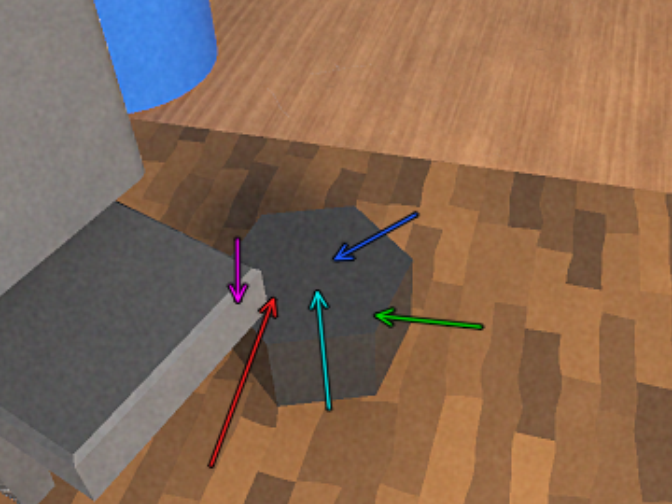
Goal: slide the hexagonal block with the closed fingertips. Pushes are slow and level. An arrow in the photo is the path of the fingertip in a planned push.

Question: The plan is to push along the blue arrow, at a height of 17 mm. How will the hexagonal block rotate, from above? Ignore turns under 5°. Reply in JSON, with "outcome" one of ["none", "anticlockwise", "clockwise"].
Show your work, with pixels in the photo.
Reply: The push goes from (416, 214) to (335, 258).
In the photo, it goes mostly left.
The center of mass is at (317, 302).
The push's line passes above the center of mass.
Pushing left, above the center of mass, turns it counterclockwise.
Answer: {"outcome": "anticlockwise"}
